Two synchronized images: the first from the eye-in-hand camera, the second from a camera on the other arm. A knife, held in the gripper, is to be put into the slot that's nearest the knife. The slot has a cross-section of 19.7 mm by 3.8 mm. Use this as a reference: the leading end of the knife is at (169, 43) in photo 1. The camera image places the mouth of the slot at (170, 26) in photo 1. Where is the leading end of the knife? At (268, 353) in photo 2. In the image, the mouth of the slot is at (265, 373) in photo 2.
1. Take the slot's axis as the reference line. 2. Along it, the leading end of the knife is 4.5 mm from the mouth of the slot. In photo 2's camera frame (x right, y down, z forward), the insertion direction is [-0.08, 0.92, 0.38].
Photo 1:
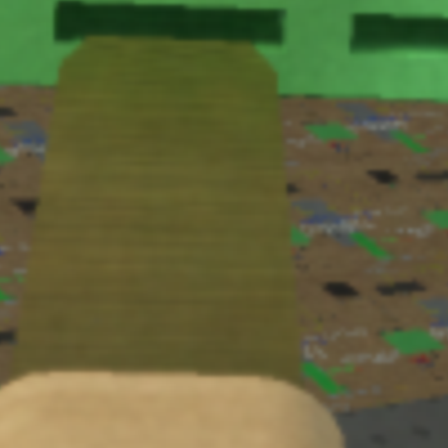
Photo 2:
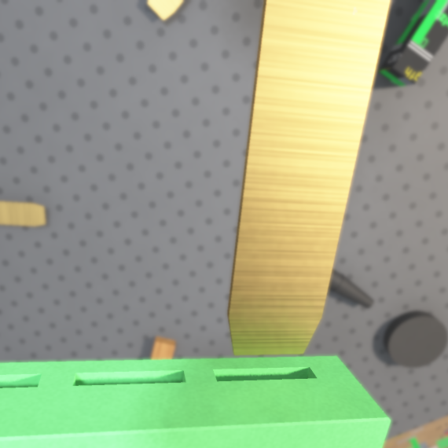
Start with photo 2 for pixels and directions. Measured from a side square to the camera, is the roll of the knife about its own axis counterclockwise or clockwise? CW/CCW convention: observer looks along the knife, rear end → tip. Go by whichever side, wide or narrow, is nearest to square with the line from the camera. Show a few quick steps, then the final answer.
Across its tip, its midline runs from (233, 354) to (302, 353)
Square to the camera, that would run from (233, 346) to (305, 360)
So it's rolled about 23° counterclockwise
Answer: Counterclockwise

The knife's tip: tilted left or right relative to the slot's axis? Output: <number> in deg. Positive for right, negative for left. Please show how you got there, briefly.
Tip at (268, 353)
50 mm back along its center line: (319, 50)
If it were straight, that would be at (319, 50)
The difference has a component of 0.0 px left
At about 7.21 px/mm, that's 0.0 / 7.21 = 0.0 mm
Its rear end leans asin(0.0 / 50) = 0° that way
Answer: 0
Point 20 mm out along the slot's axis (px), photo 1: (167, 109)
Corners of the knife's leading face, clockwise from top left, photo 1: (88, 35), (250, 42), (250, 51), (88, 44)
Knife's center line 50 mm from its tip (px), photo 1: (160, 300)
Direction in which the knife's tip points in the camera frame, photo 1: [-0.09, -0.36, 0.93]
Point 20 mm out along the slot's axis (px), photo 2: (281, 276)
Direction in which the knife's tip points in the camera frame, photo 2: [-0.08, 0.92, 0.38]
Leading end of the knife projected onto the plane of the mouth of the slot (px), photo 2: (265, 373)
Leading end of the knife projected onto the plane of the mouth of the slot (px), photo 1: (170, 26)
